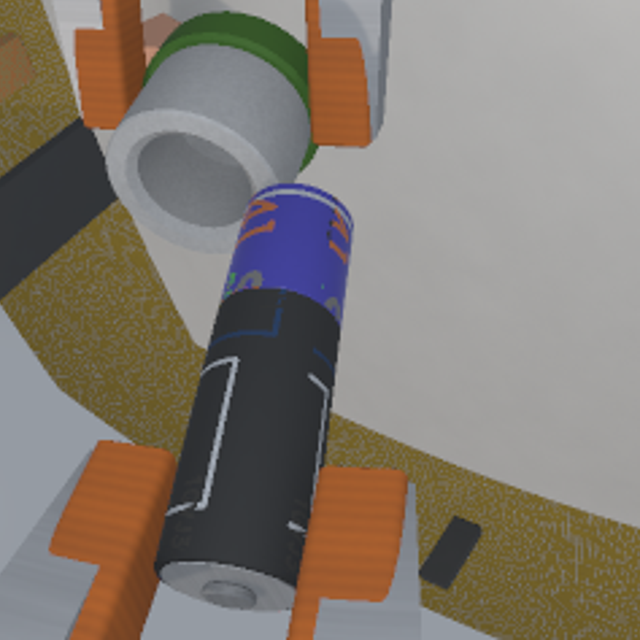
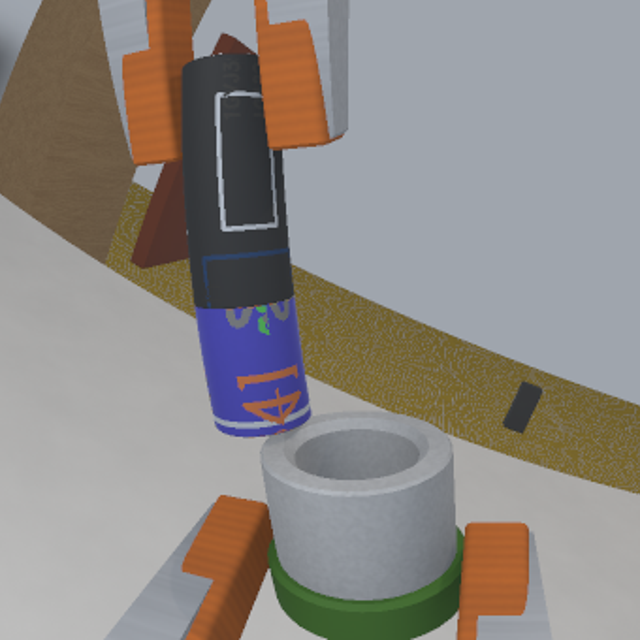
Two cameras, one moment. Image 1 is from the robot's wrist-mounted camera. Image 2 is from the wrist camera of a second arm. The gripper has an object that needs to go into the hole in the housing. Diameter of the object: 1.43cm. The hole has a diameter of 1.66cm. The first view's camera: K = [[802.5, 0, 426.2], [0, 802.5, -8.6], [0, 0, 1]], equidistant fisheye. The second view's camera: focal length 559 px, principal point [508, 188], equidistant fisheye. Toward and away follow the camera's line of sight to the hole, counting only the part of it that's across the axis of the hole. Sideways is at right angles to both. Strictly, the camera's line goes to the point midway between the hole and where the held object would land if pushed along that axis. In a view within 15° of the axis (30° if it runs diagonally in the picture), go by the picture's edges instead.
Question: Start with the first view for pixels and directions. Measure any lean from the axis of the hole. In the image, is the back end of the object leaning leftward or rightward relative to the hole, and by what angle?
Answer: Rightward, 4.9°
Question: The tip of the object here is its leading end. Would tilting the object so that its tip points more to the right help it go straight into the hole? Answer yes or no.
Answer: yes
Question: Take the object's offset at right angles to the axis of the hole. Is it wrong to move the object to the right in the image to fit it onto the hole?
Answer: Yes
